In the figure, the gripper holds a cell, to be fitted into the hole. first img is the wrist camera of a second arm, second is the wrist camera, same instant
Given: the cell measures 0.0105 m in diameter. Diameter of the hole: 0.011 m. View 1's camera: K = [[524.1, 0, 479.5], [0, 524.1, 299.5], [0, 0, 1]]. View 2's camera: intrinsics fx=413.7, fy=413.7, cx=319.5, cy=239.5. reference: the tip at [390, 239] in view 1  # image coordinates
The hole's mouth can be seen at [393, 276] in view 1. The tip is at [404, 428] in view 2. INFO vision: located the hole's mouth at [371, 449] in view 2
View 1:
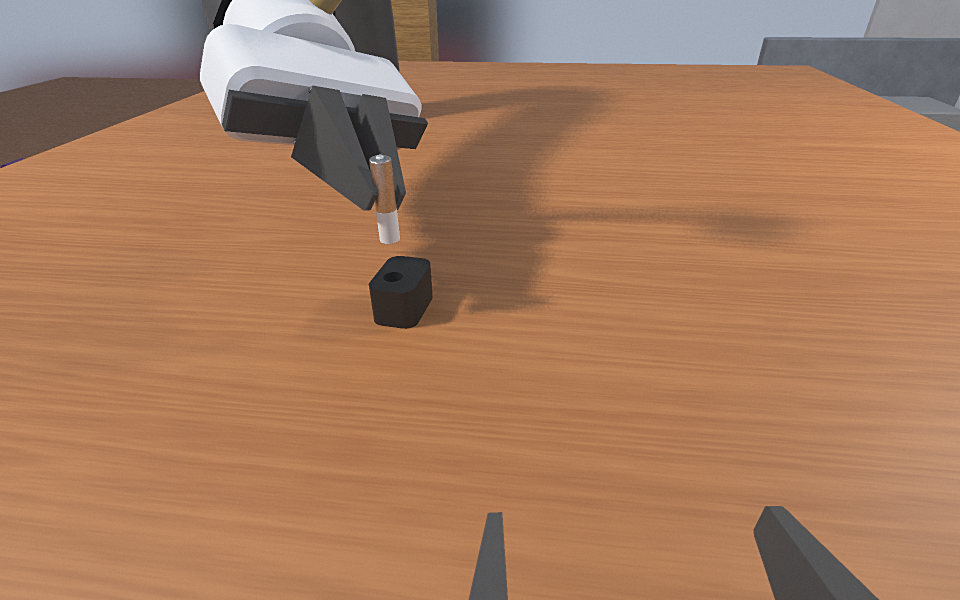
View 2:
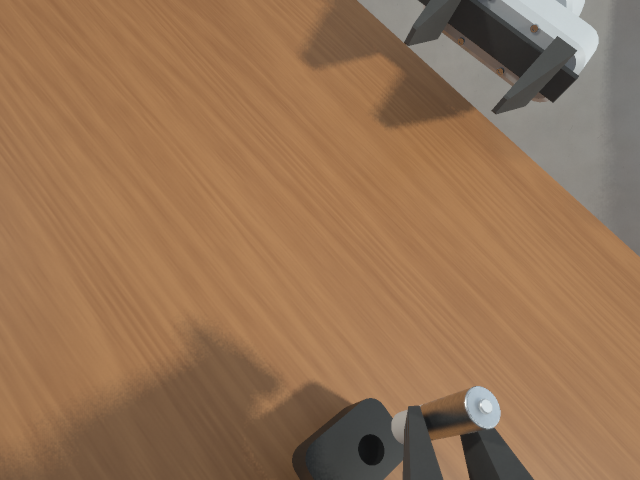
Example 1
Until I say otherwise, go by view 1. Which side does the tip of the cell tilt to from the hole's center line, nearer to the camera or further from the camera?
further
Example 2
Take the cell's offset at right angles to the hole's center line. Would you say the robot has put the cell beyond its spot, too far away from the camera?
No
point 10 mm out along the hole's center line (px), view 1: [391, 261]
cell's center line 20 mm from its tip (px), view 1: [385, 204]
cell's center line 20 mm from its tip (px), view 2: [435, 420]
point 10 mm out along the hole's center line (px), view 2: [381, 448]
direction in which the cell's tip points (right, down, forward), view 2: [-0.29, 0.50, 0.82]
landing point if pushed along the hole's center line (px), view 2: [375, 433]
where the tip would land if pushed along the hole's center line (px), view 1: [394, 282]
